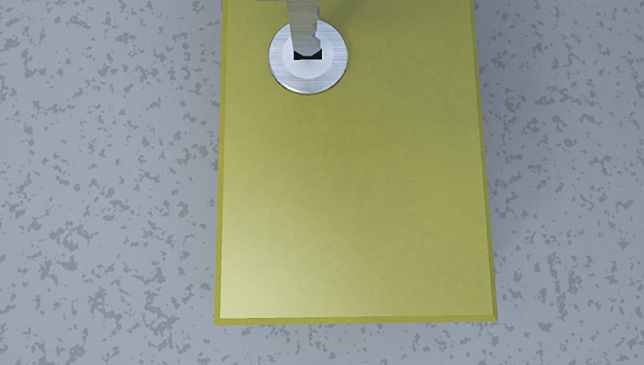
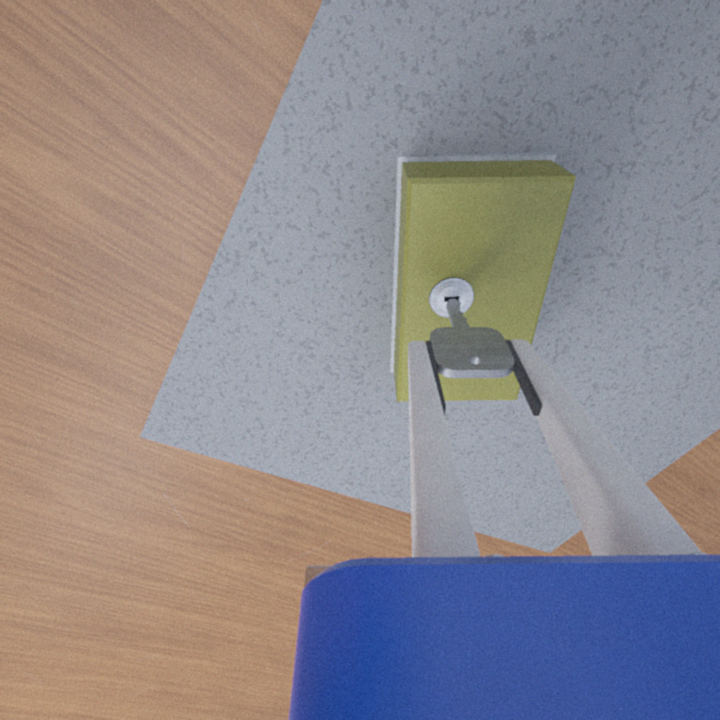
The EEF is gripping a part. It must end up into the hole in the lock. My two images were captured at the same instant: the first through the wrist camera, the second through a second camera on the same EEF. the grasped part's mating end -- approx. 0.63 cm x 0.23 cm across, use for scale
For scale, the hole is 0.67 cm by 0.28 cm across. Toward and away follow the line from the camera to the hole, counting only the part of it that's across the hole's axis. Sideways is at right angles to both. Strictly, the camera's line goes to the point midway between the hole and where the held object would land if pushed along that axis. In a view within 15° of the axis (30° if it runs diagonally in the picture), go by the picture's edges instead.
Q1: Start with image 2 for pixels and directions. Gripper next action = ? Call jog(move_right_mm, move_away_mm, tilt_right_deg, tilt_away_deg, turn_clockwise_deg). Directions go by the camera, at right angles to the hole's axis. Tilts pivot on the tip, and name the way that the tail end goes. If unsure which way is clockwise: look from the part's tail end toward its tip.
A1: jog(0.0, -0.1, 0, 0, 0)
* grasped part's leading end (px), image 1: (307, 51)
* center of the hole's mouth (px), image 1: (307, 54)
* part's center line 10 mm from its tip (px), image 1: (305, 29)
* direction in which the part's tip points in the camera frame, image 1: [0.00, 0.17, 0.98]
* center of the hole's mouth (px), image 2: (451, 299)
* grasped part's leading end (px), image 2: (452, 301)
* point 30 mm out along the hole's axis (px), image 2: (465, 337)
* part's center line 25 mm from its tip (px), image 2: (463, 332)
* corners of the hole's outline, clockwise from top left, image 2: (444, 296), (459, 296), (459, 301), (443, 302)
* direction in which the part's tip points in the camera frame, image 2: [0.00, -0.59, 0.81]
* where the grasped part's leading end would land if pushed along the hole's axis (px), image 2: (451, 299)
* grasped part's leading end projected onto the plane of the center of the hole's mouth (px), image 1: (307, 54)
